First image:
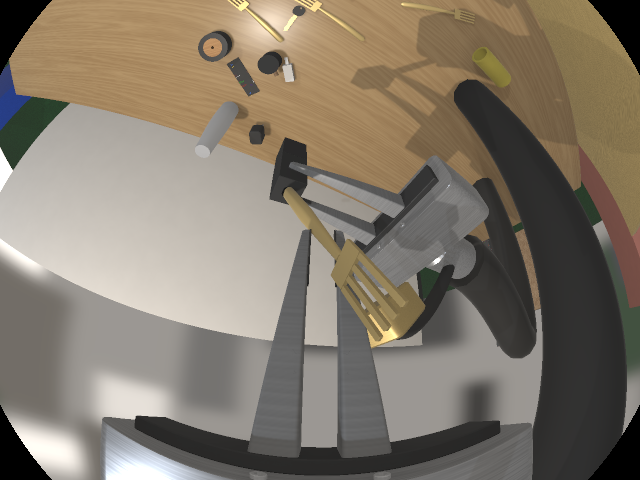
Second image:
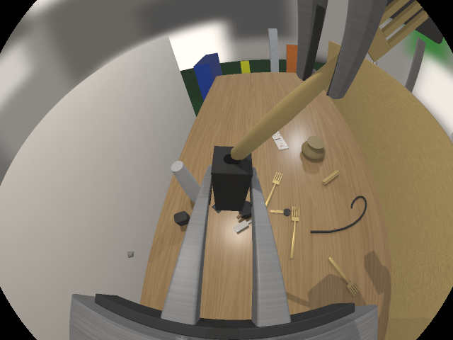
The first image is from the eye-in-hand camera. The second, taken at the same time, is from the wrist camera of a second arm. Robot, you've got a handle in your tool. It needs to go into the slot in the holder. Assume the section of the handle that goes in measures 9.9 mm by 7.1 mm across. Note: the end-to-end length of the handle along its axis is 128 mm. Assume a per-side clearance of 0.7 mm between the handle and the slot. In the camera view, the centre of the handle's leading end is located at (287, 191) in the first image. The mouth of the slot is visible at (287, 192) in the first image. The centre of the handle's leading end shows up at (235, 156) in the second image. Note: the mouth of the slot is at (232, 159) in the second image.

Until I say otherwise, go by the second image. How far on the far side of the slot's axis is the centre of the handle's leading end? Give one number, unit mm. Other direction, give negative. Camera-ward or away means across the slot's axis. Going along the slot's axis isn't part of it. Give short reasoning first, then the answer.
The second image: leading end at (235, 156), slot at (232, 159)
The first image: leading end at (287, 191), slot at (287, 192)
Let g be the gap along the axis, d the offset away from the second image's camera, and s the offset to the right in the second image
s ≈ 1.6 mm
In the second image it looks 1.7 mm out along the axis: 0.62 g + 0.78 d - 0.01 s = 1.7
In the first image it looks -0.5 mm out along the axis: 0.64 g - 0.27 d - 0.72 s = -0.5
Solving: g = 1.5 mm, d = 1.0 mm
Answer: 1.0

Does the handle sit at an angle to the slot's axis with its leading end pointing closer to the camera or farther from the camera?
Farther

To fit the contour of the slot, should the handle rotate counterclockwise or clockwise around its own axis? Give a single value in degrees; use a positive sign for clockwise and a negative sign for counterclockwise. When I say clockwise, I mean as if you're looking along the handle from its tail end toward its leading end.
0

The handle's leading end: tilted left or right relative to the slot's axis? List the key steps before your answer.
Leading end at (235, 156)
50 mm back along its center line: (291, 105)
If it were straight, that would be at (241, 81)
The difference has a component of 51.6 px right
At about 2.37 px/mm, that's 51.6 / 2.37 = 21.8 mm
Its tail end leans asin(21.8 / 50) = 26° that way, so its leading end points left
Answer: Left

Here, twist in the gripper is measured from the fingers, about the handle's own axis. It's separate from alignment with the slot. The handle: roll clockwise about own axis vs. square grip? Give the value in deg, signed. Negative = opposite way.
20
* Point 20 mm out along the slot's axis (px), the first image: (286, 210)
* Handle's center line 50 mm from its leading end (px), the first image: (309, 218)
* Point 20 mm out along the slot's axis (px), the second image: (234, 136)
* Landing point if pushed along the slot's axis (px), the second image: (234, 158)
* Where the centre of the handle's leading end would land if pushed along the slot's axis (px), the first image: (287, 190)

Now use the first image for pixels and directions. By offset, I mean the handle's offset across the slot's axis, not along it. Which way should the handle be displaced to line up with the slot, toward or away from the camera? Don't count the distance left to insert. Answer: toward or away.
away

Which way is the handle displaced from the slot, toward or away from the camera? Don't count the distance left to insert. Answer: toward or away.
toward

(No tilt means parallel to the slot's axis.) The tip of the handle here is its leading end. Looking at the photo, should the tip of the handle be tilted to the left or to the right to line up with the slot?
To the right.

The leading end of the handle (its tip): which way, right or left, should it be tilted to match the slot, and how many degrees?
Right, 15°
